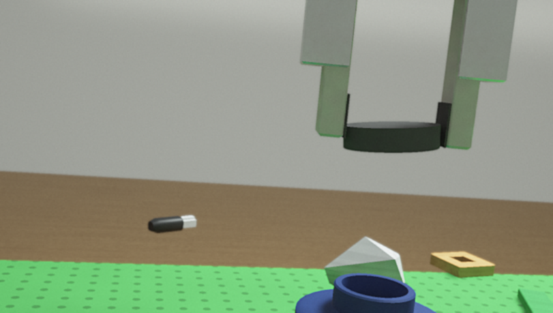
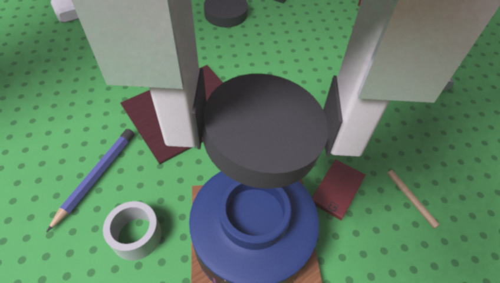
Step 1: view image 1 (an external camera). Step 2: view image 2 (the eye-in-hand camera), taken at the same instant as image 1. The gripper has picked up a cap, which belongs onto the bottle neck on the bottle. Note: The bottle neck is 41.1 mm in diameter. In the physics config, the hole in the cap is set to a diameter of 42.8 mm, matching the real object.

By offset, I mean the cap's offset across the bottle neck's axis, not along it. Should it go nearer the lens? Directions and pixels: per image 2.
No
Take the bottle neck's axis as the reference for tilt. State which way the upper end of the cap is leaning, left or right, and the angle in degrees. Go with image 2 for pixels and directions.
Right, 6.3 degrees
